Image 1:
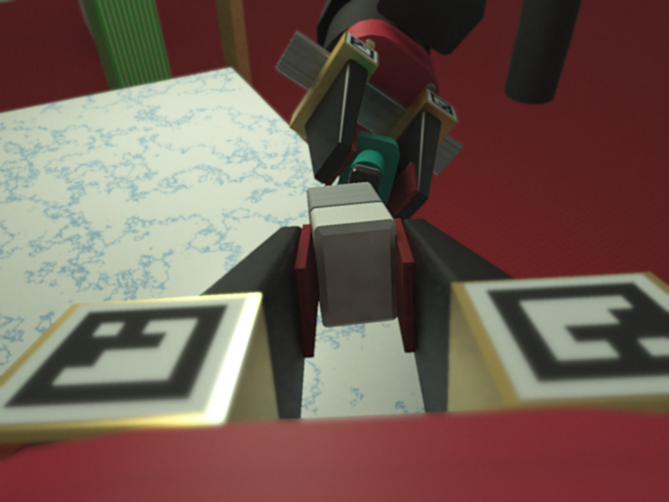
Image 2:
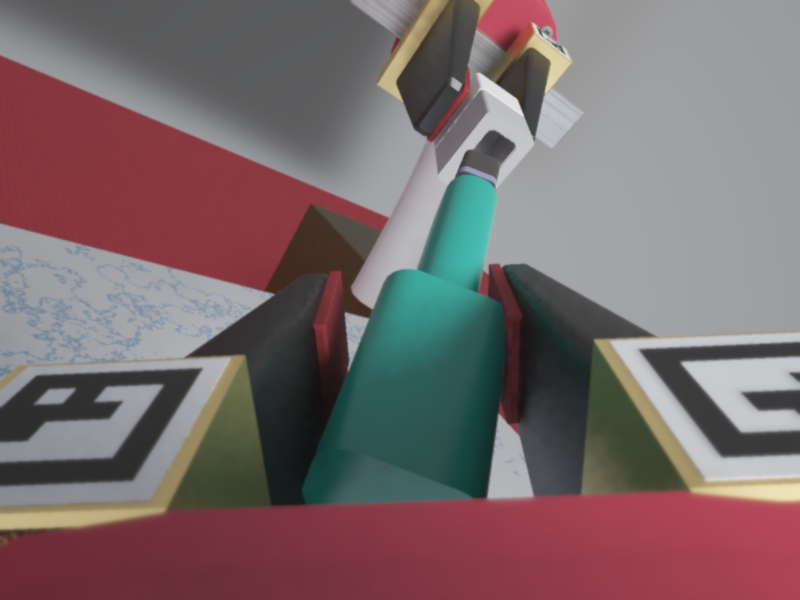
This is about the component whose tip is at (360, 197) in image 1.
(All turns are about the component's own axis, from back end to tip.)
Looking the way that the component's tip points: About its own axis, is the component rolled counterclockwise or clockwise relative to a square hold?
Clockwise
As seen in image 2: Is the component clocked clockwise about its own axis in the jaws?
Yes
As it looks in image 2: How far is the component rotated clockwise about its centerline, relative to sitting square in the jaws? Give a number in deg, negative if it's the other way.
20
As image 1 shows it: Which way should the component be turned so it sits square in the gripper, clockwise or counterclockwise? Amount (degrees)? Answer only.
20° clockwise
